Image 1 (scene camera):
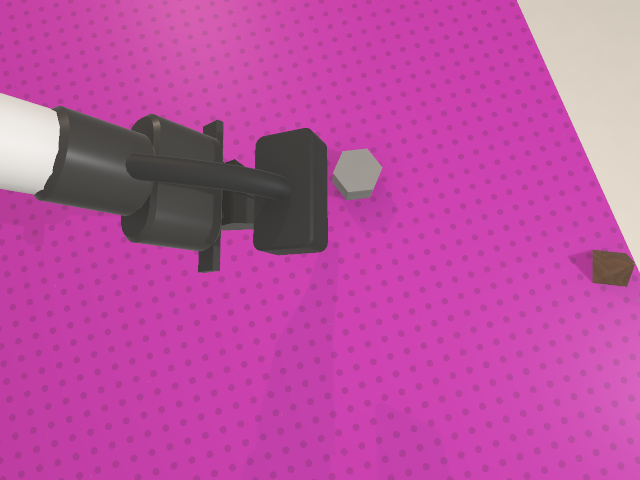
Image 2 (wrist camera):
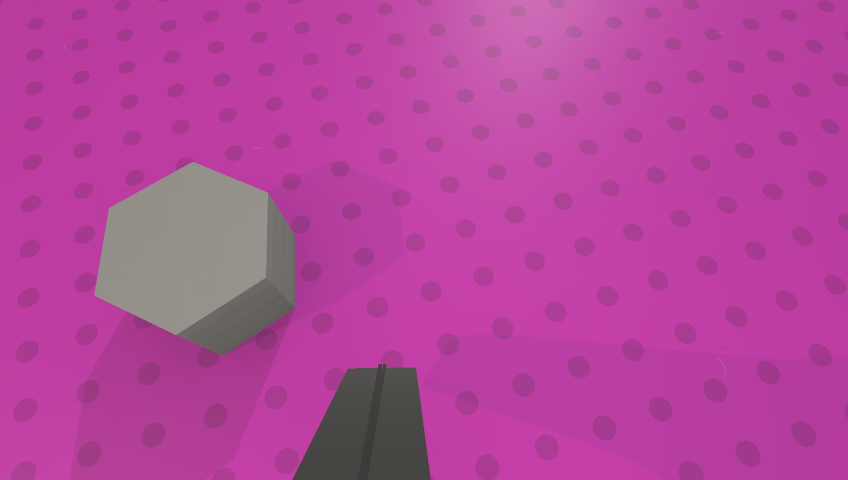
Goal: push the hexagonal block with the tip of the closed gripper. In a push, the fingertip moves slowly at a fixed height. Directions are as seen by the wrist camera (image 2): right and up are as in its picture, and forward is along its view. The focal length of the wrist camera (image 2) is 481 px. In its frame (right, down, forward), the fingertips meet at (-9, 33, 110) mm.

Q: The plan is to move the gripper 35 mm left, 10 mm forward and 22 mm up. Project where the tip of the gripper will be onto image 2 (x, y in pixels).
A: (244, 285)

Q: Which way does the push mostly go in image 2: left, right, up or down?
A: left

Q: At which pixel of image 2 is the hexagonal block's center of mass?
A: (208, 261)

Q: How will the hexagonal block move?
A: It slides along with almost no turn.
